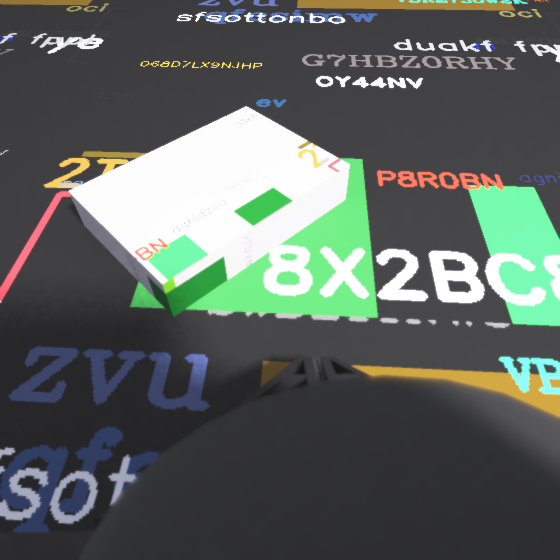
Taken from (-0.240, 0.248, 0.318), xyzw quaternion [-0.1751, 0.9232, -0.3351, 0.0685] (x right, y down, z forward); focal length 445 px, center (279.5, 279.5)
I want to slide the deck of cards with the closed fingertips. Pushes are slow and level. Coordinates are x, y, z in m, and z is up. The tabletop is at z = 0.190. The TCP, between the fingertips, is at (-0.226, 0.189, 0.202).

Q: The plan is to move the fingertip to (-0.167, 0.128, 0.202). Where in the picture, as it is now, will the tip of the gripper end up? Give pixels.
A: (223, 200)

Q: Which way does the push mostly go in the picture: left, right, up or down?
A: up

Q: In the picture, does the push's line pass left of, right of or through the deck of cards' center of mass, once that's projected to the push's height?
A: Through it

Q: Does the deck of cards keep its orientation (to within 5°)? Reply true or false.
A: true
